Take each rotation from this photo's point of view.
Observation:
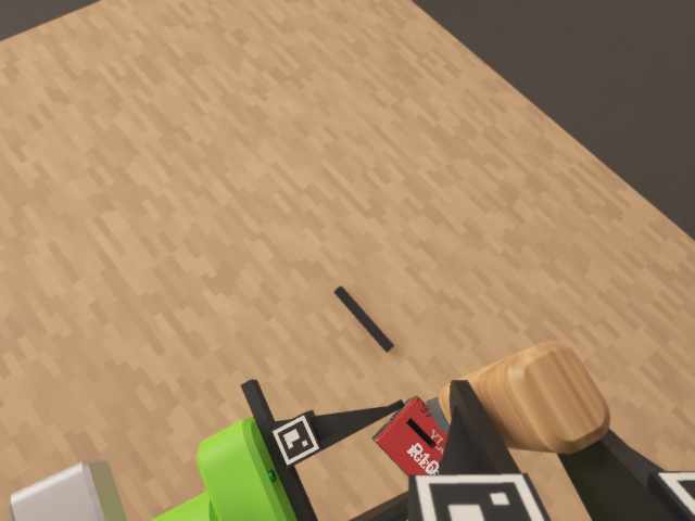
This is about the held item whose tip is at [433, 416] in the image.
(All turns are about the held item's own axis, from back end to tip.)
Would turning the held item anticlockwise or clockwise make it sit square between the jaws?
clockwise
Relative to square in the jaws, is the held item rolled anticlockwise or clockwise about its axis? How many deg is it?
anticlockwise, 24.3 degrees
